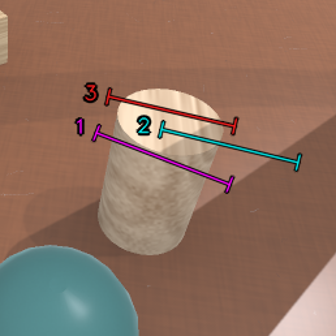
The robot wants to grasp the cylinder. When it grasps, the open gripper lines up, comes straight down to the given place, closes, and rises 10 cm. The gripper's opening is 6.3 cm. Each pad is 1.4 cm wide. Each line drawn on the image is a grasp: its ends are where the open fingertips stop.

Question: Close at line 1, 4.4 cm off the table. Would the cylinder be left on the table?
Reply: No.
